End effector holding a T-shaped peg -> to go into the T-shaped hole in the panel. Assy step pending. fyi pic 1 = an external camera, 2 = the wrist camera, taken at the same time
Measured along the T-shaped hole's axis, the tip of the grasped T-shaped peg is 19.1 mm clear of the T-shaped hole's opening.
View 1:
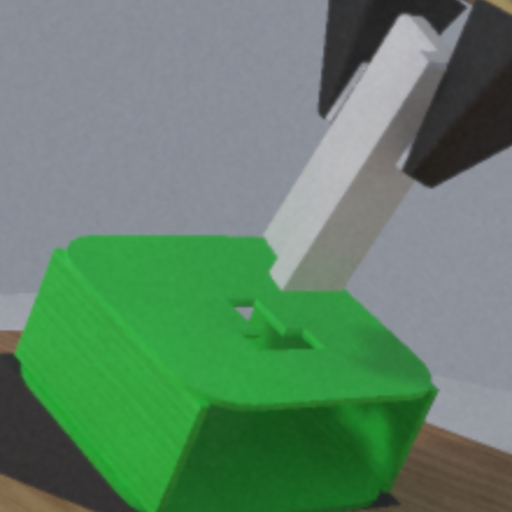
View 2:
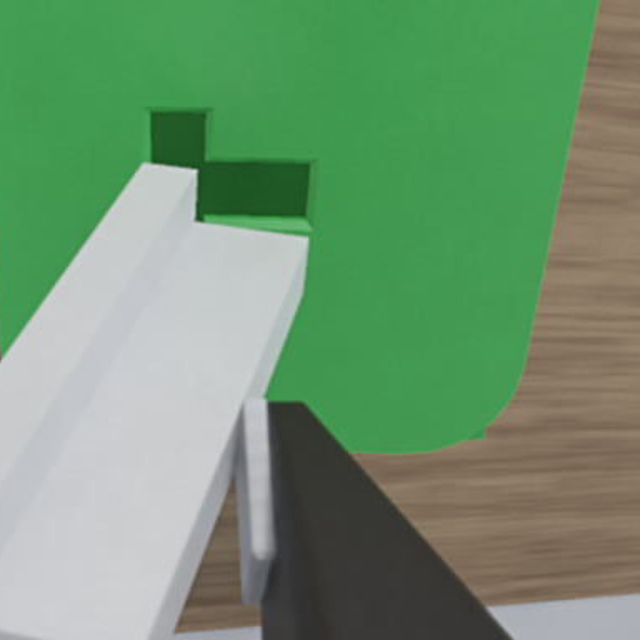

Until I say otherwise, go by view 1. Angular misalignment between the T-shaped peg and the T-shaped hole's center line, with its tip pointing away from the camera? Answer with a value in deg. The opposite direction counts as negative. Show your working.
If it were straight, the T-shaped peg would be seen about 66° from end-on
It's seen about 59° from end-on
Its rear end leans 66 - 59 = 7° toward the camera, so its tip points away from the camera
Answer: 7

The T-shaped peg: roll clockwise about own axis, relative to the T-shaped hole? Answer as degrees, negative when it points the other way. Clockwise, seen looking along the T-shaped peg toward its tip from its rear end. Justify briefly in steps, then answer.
Across its tip, its midline runs from [274, 241] to [307, 290]
Matched to the T-shaped hole, that would run from [273, 241] to [308, 290]
So it's rolled about 2° clockwise
Answer: 2

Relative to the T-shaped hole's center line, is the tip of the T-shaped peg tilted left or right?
left
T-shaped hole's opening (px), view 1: [266, 323]
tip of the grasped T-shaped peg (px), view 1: [290, 265]
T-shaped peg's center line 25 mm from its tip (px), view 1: [334, 197]
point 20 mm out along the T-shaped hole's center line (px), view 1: [293, 262]
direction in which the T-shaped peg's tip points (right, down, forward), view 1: [-0.43, 0.74, 0.51]
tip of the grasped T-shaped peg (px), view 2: [224, 250]
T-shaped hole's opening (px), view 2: [228, 193]
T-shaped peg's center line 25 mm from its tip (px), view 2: [176, 343]
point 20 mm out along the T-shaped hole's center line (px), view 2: [224, 256]
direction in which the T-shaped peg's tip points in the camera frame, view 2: [0.28, -0.58, 0.77]
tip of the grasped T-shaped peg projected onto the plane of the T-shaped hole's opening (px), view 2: [228, 190]
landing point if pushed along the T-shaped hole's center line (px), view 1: [265, 324]

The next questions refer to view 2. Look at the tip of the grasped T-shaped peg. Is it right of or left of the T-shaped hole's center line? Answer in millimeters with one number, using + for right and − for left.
0.0
